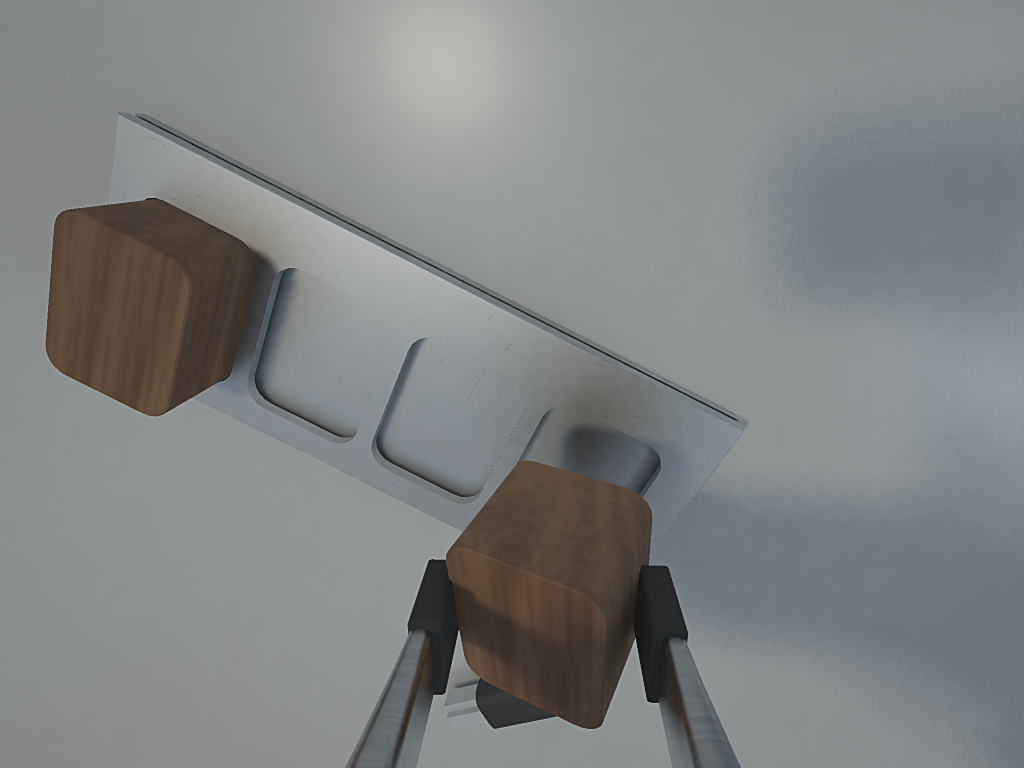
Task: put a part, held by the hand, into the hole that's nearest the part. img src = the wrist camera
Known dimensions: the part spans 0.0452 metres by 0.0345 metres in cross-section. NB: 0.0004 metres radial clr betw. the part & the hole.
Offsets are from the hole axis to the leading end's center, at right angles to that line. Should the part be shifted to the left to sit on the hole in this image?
Yes
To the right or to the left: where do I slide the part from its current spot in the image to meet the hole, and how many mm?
To the left, 3.9 mm
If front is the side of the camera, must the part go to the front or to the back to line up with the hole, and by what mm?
To the back, 1.0 mm.
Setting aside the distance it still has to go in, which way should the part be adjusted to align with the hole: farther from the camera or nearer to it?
Farther
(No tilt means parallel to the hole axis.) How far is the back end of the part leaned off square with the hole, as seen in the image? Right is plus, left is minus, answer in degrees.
-17°
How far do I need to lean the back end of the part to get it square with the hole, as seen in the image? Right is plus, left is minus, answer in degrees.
17°
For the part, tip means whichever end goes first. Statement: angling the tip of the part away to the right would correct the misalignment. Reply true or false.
false
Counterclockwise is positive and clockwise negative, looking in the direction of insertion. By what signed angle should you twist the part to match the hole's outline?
-25°
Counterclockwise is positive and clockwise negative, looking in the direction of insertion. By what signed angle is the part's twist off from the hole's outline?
+25°
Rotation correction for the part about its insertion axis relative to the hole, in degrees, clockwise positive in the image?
+25
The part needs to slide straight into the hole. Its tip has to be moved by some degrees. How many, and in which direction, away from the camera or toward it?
11 degrees, away from the camera.
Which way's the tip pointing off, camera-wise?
Toward the camera.
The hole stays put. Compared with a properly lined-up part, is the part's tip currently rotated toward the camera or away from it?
The tip is rotated 11° toward the camera.
